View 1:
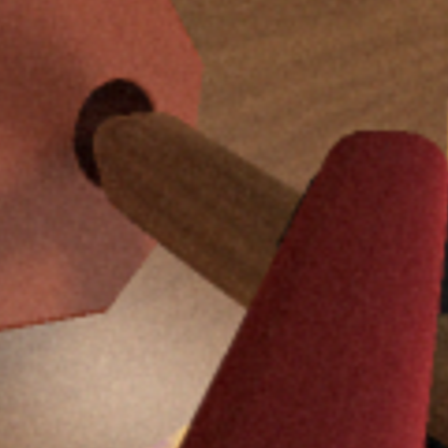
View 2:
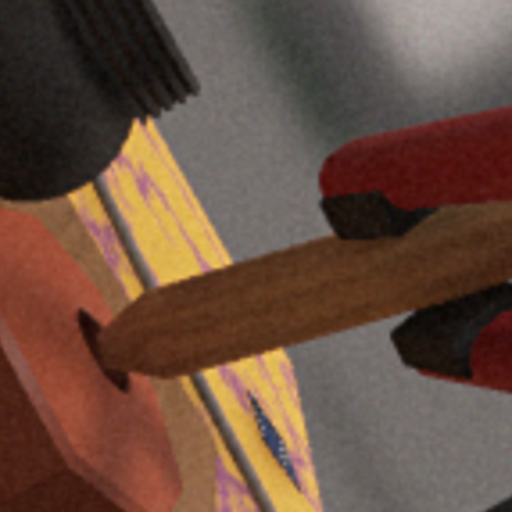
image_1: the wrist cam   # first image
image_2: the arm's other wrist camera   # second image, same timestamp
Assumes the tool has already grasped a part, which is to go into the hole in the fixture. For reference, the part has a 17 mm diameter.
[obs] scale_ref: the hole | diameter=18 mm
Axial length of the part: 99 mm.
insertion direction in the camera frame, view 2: [-0.87, 0.49, 0.02]
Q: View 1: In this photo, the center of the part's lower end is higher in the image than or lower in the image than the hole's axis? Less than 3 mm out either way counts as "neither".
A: neither
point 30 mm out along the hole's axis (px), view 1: [258, 171]
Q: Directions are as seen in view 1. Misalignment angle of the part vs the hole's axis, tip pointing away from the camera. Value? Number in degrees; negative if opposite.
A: 3
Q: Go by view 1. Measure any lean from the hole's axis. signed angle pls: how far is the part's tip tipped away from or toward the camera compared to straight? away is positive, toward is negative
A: +3°
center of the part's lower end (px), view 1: [112, 138]
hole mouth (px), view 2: [104, 348]
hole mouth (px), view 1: [118, 134]
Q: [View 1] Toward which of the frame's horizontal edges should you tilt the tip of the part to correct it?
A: Toward the bottom edge
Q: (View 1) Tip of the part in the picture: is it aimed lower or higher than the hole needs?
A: higher
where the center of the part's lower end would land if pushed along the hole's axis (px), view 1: [108, 136]
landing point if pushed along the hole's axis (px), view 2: [103, 352]
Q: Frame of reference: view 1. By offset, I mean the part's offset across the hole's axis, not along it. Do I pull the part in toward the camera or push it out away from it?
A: Push it out away from the camera, 2.0 mm.
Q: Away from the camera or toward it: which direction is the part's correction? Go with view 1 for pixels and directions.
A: Away from the camera.
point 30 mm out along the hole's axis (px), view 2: [242, 271]
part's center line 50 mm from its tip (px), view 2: [368, 273]
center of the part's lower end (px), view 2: [107, 349]
